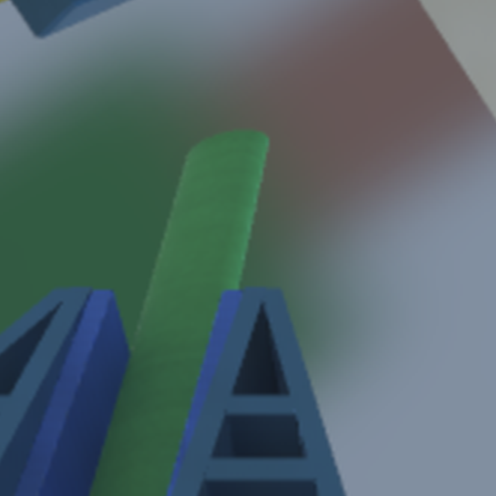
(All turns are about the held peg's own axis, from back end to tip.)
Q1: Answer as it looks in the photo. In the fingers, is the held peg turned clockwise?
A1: No
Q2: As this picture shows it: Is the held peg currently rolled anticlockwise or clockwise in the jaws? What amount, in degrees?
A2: 18° anticlockwise
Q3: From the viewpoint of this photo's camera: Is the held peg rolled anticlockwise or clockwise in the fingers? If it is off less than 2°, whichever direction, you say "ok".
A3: Anticlockwise
